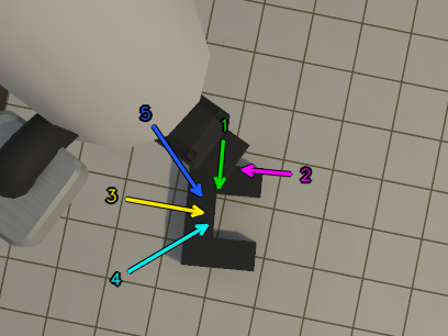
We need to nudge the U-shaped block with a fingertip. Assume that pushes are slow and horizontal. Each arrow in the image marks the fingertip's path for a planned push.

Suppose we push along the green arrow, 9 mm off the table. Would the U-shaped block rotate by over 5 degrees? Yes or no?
No
